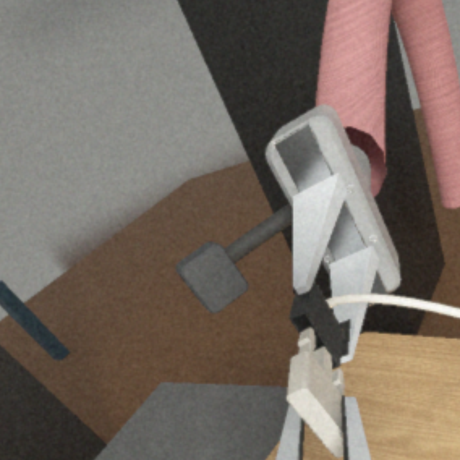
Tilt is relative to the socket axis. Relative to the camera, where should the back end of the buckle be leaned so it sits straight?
Away from the camera

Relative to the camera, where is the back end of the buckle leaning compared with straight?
Toward the camera

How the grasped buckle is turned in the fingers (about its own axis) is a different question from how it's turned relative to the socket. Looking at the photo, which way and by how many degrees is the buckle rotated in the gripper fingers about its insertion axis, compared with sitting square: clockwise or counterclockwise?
counterclockwise, 31°

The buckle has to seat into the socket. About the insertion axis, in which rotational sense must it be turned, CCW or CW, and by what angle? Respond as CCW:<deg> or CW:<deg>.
CW:4

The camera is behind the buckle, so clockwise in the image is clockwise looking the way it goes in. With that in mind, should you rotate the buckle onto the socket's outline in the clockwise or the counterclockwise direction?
Rotate it in the clockwise direction.

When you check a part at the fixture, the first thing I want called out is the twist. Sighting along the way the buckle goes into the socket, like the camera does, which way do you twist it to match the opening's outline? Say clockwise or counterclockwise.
clockwise

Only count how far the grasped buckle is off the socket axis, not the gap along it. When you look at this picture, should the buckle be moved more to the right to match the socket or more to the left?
left

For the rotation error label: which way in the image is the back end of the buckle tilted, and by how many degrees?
Right, 4°
